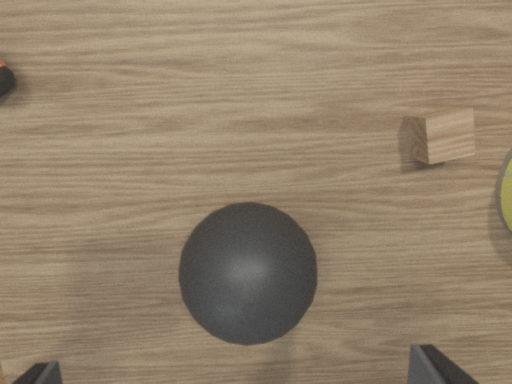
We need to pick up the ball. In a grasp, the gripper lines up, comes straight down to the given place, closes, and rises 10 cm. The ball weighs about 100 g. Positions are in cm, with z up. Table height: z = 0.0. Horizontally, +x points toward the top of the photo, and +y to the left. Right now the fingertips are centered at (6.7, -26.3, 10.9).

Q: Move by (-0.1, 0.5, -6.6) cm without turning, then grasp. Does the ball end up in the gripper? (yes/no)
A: yes
